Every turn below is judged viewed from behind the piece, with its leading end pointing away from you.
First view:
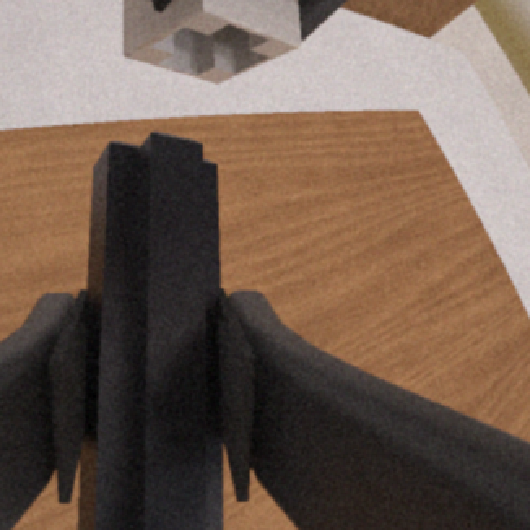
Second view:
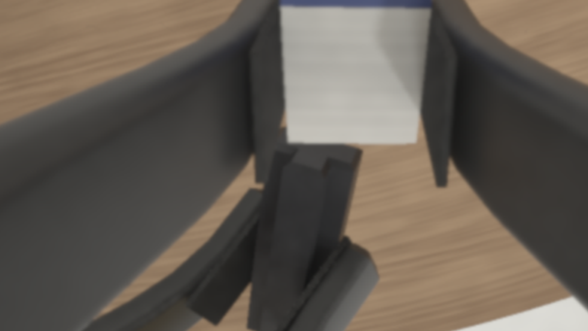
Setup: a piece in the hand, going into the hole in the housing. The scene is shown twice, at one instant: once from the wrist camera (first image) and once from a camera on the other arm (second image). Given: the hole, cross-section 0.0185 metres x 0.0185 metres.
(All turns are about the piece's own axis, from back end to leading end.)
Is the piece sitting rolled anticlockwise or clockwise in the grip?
Clockwise
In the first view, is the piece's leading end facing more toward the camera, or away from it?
Away
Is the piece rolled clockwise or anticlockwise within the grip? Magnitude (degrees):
Clockwise, 21°
